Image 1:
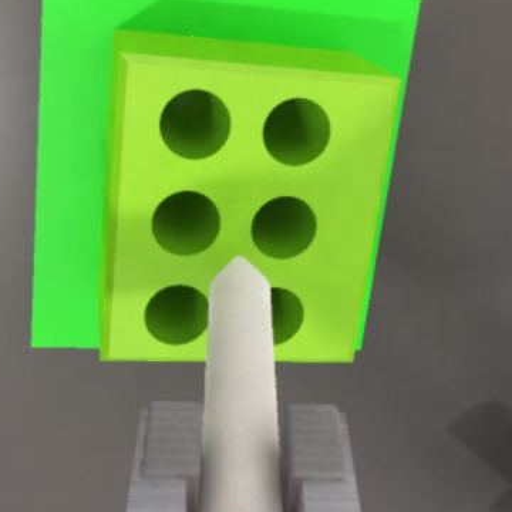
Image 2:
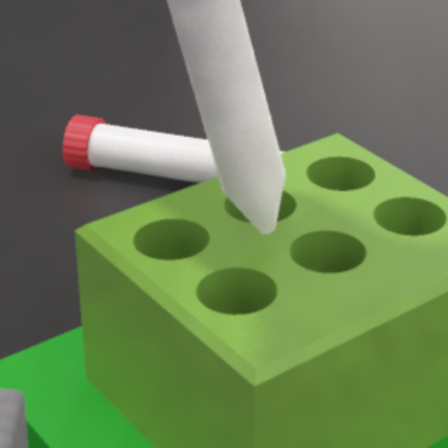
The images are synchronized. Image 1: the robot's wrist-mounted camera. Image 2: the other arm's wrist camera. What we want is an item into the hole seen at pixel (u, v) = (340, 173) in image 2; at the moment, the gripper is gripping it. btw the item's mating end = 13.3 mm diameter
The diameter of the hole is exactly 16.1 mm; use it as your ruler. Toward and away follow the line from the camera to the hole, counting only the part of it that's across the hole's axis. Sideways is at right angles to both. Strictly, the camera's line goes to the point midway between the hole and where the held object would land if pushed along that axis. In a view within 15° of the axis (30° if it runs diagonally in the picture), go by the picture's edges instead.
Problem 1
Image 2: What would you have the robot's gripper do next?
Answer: Tilt the item's back end 13.8° right, pivoting on its tip. Move the item 15.8 mm right and 29.8 mm away from the camera. Then slide it straight in.
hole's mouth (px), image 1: (195, 125)
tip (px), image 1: (239, 262)
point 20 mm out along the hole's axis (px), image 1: (207, 148)
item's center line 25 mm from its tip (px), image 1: (239, 327)
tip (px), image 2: (267, 229)
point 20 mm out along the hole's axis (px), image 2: (344, 95)
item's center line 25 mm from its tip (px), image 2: (238, 125)
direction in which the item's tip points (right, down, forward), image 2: [0.22, 0.86, 0.46]
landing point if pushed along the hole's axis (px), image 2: (267, 241)
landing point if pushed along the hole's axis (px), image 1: (237, 257)
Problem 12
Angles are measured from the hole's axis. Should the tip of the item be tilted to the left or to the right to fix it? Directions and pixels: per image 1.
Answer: The tip should be tilted to the left.
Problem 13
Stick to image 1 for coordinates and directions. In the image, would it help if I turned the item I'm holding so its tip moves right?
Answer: No
